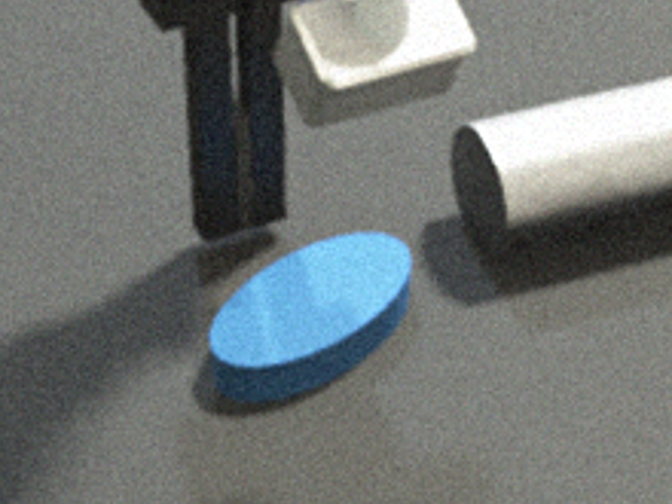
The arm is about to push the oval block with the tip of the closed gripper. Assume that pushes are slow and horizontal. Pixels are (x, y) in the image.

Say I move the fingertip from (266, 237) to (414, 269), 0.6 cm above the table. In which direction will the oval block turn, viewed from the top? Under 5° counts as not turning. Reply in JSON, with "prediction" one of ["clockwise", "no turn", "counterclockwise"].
{"prediction": "clockwise"}
